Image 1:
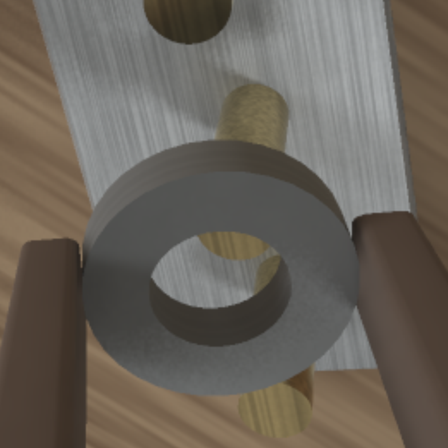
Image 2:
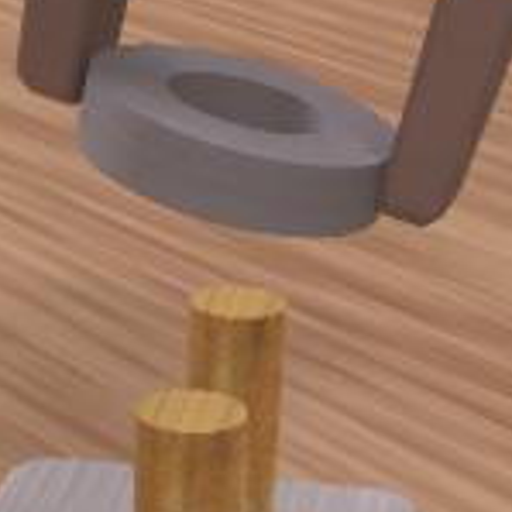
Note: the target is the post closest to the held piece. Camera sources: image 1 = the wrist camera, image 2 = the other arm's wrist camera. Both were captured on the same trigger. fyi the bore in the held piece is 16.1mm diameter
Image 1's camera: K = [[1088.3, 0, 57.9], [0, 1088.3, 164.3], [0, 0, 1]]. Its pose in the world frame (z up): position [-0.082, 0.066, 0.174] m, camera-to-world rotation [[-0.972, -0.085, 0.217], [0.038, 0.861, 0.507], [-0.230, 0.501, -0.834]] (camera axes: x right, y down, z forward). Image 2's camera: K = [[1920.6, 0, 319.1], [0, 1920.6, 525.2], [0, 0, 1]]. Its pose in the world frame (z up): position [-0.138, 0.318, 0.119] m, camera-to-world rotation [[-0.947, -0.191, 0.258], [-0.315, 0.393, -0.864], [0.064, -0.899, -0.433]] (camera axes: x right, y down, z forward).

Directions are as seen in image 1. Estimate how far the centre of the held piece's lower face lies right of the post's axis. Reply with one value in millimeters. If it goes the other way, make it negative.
-2.1

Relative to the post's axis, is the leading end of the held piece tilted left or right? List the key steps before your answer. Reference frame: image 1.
Leading end at (213, 253)
10 mm back along its center line: (222, 304)
If it were straight, that would be at (203, 304)
The difference has a component of 18.4 px right
At about 9.09 px/mm, that's 18.4 / 9.09 = 2.0 mm
Its back end leans asin(2.0 / 10) = 12° that way, so its leading end points left
Final answer: left

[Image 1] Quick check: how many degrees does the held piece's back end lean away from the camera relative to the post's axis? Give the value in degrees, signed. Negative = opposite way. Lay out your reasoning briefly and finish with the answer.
Leading end at (213, 253)
10 mm back along its center line: (222, 304)
If it were straight, that would be at (203, 304)
The difference has a component of 2.5 px towards the camera
At about 7.1 px/mm, that's 2.5 / 7.1 = 0.4 mm
Its back end leans asin(0.4 / 10) = 2° that way, so its leading end points away from the camera
Final answer: -2

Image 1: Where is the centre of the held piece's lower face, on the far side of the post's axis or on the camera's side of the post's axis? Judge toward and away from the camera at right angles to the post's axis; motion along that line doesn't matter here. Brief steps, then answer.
Image 1: leading end at (213, 253), post at (235, 227)
Image 2: leading end at (229, 172), post at (191, 410)
Let g be the gap along the axis, d the offset away from image 1's camera, and s the offset to the right in image 1
s ≈ -2.1 mm
In image 1 it looks 3.6 mm out along the axis: 0.56 g + 0.83 d + 0.01 s = 3.6
In image 2 it looks 23.9 mm out along the axis: 0.92 g - 0.34 d - 0.17 s = 23.9
Solving: g = 21.8 mm, d = -10.3 mm
Final answer: camera's side
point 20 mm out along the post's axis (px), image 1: (220, 314)
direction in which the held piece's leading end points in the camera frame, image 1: [0.03, -0.50, 0.87]
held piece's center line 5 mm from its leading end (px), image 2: (241, 125)
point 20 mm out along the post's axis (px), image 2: (199, 217)
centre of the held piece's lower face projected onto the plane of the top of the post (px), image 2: (220, 375)
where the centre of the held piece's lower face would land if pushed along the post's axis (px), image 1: (231, 162)

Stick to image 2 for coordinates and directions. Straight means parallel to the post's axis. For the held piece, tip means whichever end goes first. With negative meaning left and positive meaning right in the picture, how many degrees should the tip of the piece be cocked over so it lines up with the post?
11°

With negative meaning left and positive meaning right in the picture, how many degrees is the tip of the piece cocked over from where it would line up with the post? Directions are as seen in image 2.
-11°
